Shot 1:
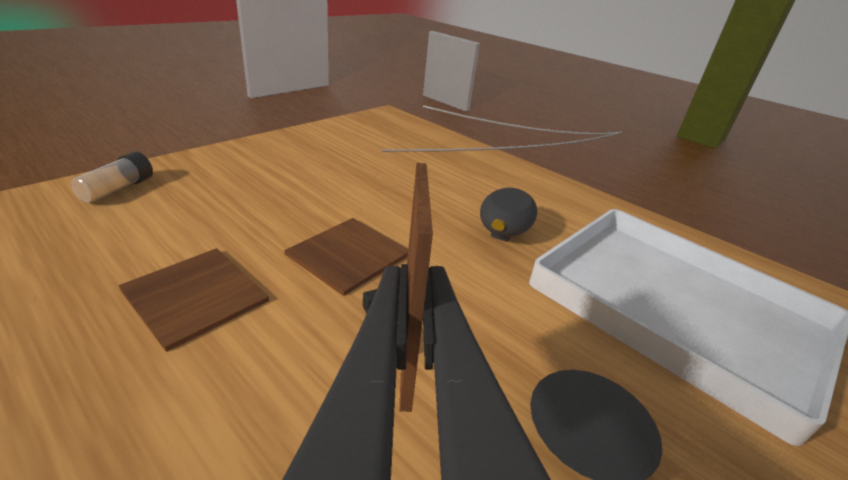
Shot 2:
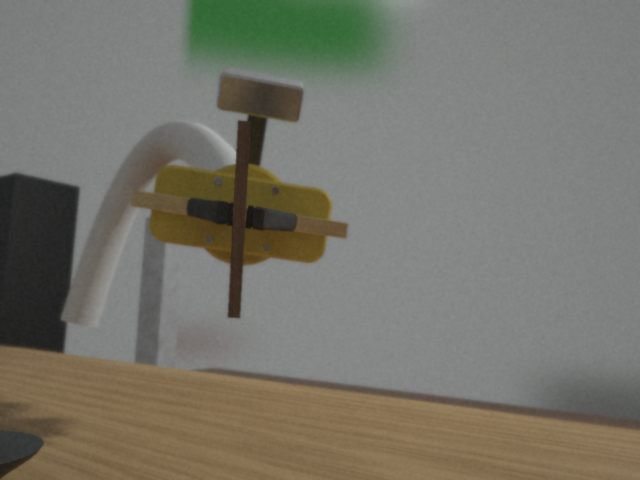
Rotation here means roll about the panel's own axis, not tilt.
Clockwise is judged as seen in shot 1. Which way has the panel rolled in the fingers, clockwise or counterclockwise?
clockwise

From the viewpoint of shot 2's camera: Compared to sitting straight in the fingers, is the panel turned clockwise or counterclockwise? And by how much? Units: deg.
5° counterclockwise

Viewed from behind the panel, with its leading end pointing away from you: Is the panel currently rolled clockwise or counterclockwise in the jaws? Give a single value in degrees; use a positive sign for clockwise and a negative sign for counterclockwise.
5
